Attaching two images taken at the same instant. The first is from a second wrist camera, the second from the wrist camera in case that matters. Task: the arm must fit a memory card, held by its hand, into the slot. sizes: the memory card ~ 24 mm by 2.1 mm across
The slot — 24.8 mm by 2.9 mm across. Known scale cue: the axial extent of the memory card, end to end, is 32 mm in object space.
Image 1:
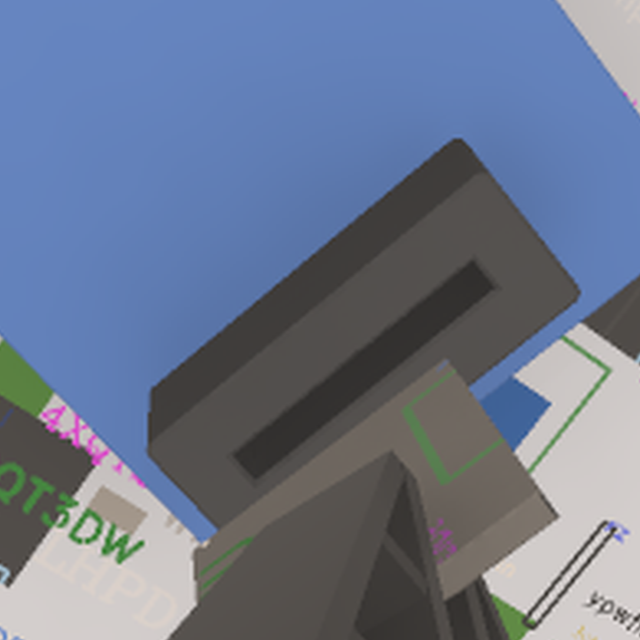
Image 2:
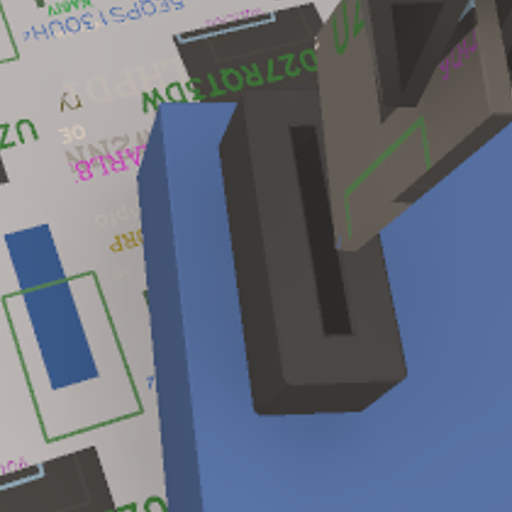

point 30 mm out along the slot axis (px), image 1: (409, 527)
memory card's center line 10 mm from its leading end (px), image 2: (370, 99)
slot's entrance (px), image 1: (362, 374)
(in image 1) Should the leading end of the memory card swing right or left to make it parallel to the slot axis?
right
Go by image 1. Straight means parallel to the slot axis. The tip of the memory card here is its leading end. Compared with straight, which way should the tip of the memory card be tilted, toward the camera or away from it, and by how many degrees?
Toward the camera, 4°
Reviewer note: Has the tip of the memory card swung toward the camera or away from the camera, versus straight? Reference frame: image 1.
The tip has swung 4° away from the camera.
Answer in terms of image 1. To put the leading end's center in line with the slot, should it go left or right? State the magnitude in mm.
right, 4.5 mm
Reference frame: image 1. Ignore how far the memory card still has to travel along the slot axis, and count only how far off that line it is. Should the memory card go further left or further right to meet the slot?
right
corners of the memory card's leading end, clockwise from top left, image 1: (192, 550), (445, 357), (461, 378), (209, 570)
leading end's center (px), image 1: (326, 464)
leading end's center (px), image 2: (333, 141)
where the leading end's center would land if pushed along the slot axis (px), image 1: (316, 420)
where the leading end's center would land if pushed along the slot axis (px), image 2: (308, 180)
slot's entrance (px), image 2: (320, 223)
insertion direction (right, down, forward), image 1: [-0.10, -0.39, 0.91]
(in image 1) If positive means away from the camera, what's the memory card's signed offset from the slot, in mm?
+2.8 mm
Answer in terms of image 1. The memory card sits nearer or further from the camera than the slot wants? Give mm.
Further, 2.8 mm.
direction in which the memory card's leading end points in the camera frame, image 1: [-0.12, -0.32, 0.94]
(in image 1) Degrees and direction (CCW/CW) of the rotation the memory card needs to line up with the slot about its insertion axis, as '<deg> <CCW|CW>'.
3 CCW
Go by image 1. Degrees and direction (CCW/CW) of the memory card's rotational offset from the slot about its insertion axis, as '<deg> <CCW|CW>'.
3 CW
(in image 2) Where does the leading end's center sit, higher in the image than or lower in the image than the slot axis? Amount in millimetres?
higher, 5.2 mm
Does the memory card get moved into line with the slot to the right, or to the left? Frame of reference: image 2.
right
